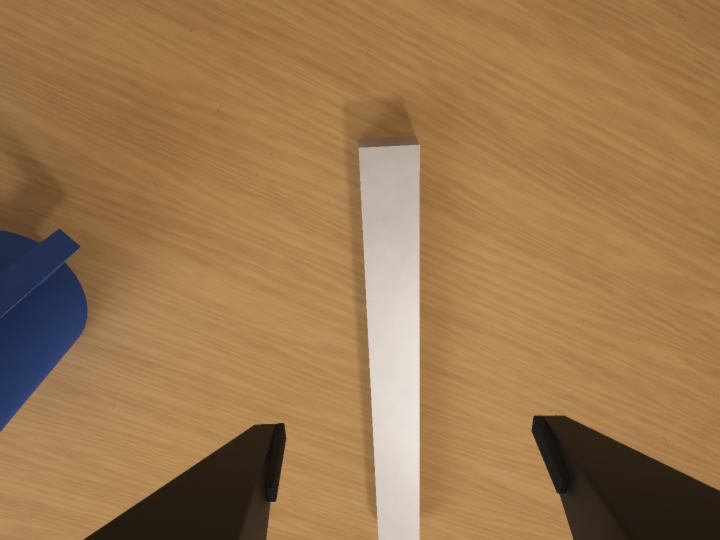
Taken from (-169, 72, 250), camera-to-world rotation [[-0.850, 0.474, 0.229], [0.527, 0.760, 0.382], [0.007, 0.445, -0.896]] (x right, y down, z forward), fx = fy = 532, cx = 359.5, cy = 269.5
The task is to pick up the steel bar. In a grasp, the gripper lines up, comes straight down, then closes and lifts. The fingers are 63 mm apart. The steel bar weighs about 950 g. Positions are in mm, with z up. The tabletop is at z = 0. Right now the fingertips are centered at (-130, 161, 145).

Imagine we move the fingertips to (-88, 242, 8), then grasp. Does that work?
Yes.

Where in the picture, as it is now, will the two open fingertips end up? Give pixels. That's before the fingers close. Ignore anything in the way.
(337, 377) and (448, 373)

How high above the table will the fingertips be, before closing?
8 mm

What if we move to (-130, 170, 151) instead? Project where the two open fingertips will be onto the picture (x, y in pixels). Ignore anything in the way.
(304, 469) and (553, 461)

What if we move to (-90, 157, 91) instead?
(205, 358) and (379, 352)
